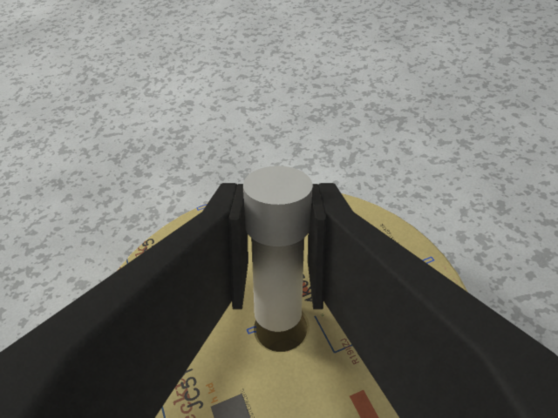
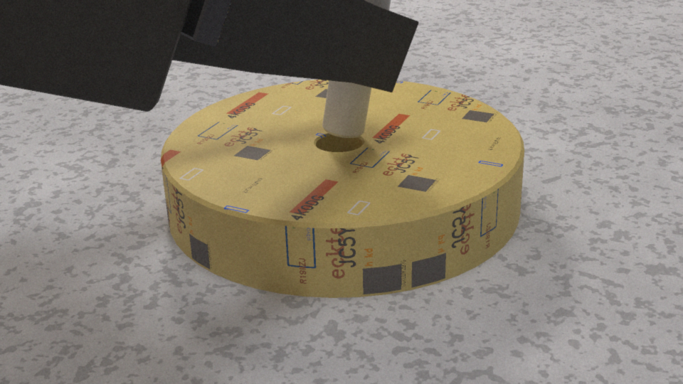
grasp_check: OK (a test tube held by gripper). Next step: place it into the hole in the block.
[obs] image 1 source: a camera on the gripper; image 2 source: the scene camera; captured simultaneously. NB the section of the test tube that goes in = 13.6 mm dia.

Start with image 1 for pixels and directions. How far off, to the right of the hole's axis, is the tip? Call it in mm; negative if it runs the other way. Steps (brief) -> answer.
Tip at [278, 315], hole at [281, 327]
Gap along the axis ≈ 2.8 mm
Pushed straight in, it lands at [278, 320]
Its miss has a component of 1.6 px left
Scale that way ≈ 3.44 px/mm
Offset = 1.6 / 3.44 = 0.5 mm
So: -0.5
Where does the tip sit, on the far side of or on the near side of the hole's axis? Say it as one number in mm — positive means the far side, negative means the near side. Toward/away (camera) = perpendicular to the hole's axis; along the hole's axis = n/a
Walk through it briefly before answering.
Image 1: tip at [278, 315], hole at [281, 327]
Image 2: tip at [342, 130], hole at [339, 141]
Let g be the gap along the axis, d the offset away from image 1's camera, and s the offset to the right in image 1
s ≈ -0.5 mm
In image 1 it looks 3.6 mm out along the axis: 0.52 g + 0.86 d = 3.6
In image 2 it looks 3.4 mm out along the axis: 0.92 g + 0.3 d - 0.27 s = 3.4
Solving: g = 2.7 mm, d = 2.5 mm
So: 2.5
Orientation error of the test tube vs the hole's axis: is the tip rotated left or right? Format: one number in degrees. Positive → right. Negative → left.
-6
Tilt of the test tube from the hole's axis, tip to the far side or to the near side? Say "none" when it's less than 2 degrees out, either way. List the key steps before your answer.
If it were straight, the test tube would be seen about 33° from end-on
It's seen about 42° from end-on
Its upper end leans 42 - 33 = 9° to the far side, so its tip points to the near side
So: near side
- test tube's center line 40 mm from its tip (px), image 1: [277, 202]
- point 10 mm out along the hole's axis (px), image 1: [278, 308]
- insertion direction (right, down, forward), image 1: [0.08, 0.69, 0.72]
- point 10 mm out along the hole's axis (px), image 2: [338, 112]
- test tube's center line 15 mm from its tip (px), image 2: [349, 86]
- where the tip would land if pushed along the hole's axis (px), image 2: [343, 138]
